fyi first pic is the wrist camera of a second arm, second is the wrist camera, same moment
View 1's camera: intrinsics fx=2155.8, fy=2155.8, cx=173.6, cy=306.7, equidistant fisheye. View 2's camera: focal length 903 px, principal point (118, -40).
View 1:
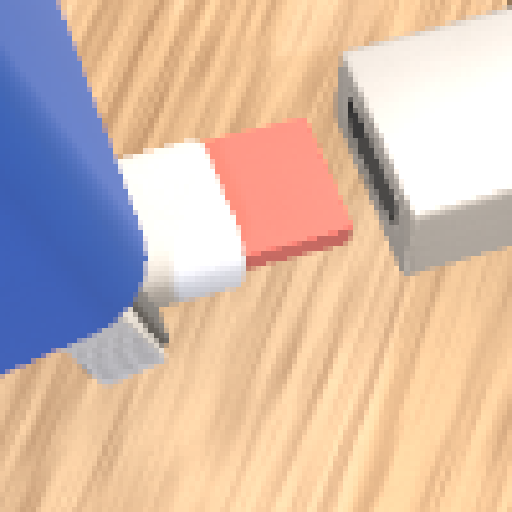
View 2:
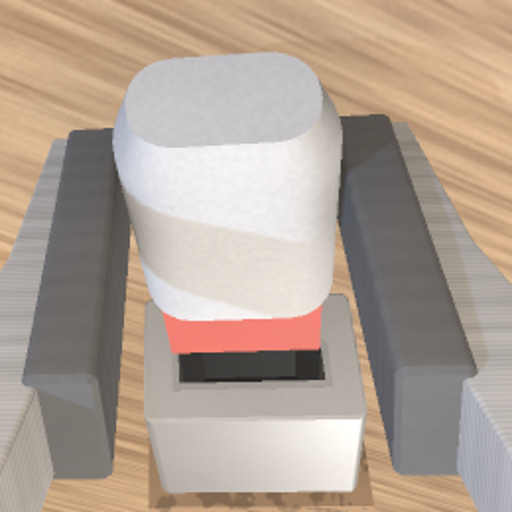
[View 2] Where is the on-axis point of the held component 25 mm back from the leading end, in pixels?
(235, 242)
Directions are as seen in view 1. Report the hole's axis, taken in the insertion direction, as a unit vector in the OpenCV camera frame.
[0.95, -0.28, 0.14]
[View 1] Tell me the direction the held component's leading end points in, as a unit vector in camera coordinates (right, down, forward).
[0.95, -0.26, 0.20]
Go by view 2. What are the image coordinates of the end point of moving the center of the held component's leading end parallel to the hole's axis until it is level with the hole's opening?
(244, 349)
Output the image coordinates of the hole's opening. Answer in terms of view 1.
(372, 164)
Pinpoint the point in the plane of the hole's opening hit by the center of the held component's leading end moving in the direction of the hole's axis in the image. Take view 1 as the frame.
(373, 170)
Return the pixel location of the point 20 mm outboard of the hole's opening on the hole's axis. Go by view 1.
(248, 199)
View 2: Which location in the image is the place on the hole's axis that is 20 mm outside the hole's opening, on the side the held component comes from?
(245, 286)
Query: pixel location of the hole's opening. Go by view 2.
(249, 354)
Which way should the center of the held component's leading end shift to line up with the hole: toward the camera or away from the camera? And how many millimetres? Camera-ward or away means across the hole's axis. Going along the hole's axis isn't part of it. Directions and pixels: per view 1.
0.4 mm toward
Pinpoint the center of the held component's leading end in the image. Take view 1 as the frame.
(326, 184)
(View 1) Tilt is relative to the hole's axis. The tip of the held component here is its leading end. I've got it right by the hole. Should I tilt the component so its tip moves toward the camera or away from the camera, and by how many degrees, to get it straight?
Tip toward the camera, 3°
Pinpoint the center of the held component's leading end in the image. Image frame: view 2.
(243, 325)
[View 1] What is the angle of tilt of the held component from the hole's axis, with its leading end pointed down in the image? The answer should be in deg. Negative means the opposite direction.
+1
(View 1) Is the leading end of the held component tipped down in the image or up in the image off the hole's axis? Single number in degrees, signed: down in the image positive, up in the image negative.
+1
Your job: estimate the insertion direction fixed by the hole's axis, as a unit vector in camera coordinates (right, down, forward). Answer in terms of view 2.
[0.12, 0.74, 0.66]
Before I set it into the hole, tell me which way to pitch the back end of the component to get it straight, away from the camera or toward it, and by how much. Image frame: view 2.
Away from the camera by 4°
